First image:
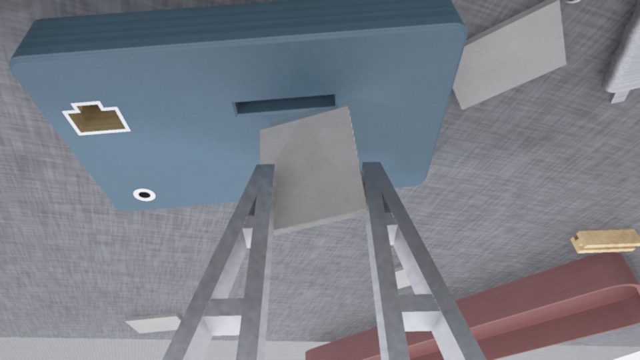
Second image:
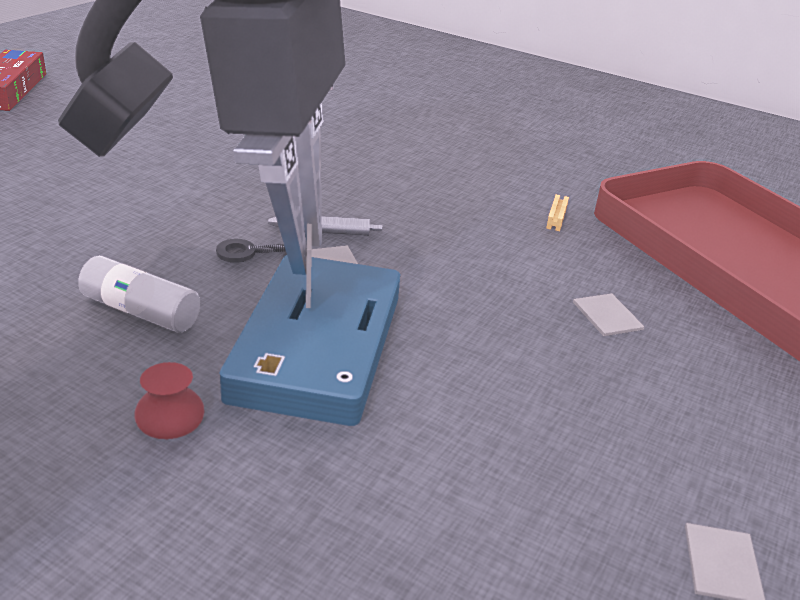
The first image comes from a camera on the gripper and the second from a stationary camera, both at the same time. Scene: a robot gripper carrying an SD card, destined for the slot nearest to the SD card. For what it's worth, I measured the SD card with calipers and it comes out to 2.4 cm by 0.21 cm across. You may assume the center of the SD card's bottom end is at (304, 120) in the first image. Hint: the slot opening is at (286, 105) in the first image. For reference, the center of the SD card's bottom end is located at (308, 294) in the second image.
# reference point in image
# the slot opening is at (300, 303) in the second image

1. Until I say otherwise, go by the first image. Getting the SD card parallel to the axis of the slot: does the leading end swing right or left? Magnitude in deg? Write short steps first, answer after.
Leading end at (304, 120)
30 mm back along its center line: (312, 216)
If it were straight, that would be at (313, 216)
The difference has a component of 0.0 px left
At about 4.6 px/mm, that's 0.0 / 4.6 = 0.0 mm
Its tail end leans asin(0.0 / 30) = 0° that way
Final answer: 0°

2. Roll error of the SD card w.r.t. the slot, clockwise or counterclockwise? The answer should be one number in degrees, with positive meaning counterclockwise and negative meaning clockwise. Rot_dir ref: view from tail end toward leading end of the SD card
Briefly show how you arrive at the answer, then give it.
Across its leading end, its midline runs from (261, 132) to (348, 108)
Matched to the slot, that would run from (258, 124) to (349, 116)
So it's rolled about 14° counterclockwise
Final answer: +14

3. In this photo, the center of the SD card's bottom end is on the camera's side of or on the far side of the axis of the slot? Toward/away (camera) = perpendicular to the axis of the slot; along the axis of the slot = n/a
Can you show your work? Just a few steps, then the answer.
The first image: leading end at (304, 120), slot at (286, 105)
The second image: leading end at (308, 294), slot at (300, 303)
Let g be the gap along the axis, d the offset away from the first image's camera, and s the offset to the right in the first image
s ≈ 4.4 mm
In the first image it looks 4.0 mm out along the axis: 0.67 g + 0.74 d - 0.02 s = 4.0
In the second image it looks 4.6 mm out along the axis: 0.83 g - 0.15 d + 0.54 s = 4.6
Solving: g = 3.2 mm, d = 2.7 mm
Final answer: Far side

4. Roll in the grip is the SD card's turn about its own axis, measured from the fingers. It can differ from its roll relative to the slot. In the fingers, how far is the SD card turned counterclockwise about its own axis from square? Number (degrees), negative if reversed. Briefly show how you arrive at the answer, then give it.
Across its leading end, its midline runs from (261, 132) to (348, 108)
Square in the fingers, that would run from (258, 123) to (349, 117)
So it's rolled about 16° counterclockwise
Final answer: +16

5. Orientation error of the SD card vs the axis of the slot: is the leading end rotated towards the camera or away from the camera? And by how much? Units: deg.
0°
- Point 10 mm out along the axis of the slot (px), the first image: (287, 133)
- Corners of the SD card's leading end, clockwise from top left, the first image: (260, 129), (347, 105), (349, 111), (263, 134)
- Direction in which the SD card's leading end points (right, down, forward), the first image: [-0.09, -0.79, 0.61]
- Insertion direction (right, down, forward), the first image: [-0.09, -0.79, 0.61]
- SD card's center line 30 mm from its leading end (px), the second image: (309, 239)
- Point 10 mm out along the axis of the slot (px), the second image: (300, 285)
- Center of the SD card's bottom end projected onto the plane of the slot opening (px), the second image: (308, 299)
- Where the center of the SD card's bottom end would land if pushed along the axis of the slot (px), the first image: (303, 112)

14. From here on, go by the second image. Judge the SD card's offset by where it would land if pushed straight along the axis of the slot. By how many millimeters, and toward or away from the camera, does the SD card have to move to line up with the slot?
3.6 mm toward the camera.

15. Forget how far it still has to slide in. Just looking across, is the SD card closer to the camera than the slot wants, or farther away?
farther away
